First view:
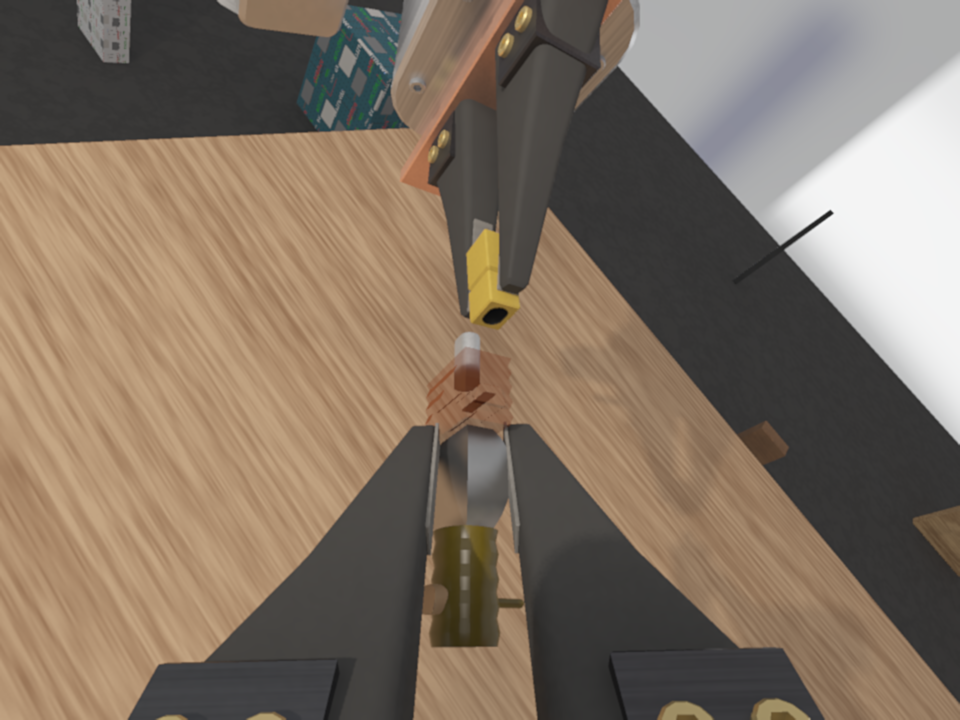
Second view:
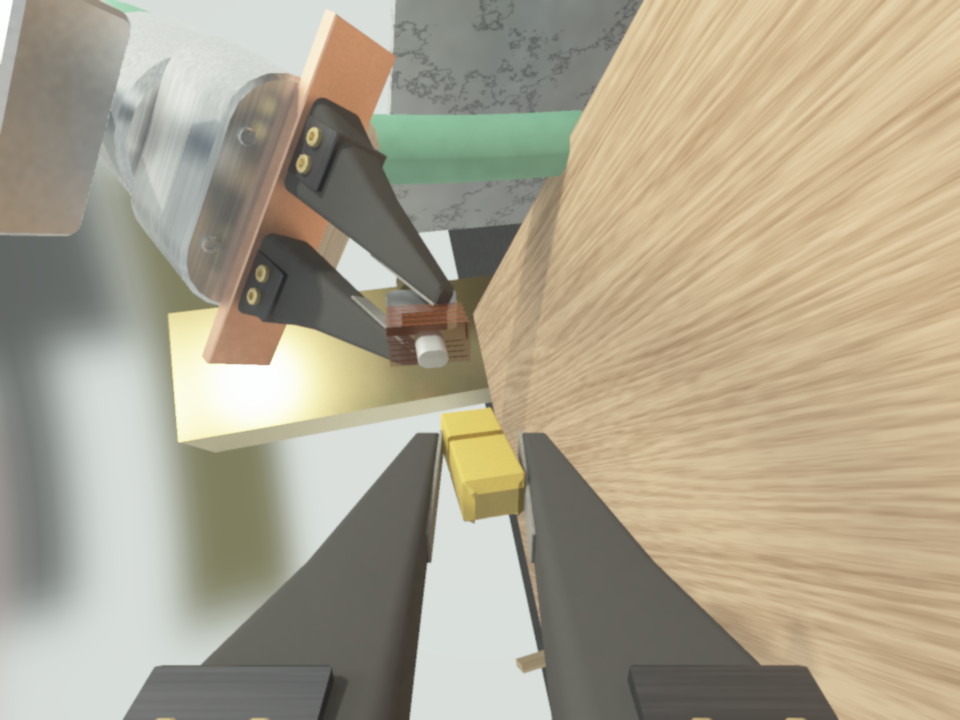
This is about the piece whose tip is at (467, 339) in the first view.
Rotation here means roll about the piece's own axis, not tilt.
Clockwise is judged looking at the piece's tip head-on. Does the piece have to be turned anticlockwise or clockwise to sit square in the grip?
Clockwise
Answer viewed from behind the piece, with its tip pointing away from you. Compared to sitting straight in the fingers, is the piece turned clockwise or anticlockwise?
Clockwise
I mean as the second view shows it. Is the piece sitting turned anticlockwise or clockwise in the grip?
Anticlockwise
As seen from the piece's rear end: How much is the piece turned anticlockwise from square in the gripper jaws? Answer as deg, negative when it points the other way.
-28
